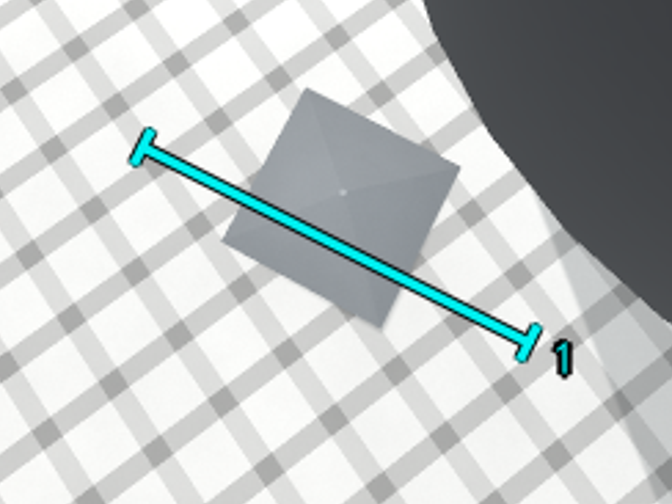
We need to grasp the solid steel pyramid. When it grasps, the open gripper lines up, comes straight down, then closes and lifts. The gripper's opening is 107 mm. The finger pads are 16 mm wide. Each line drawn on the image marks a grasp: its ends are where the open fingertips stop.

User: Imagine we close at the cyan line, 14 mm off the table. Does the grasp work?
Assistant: No.
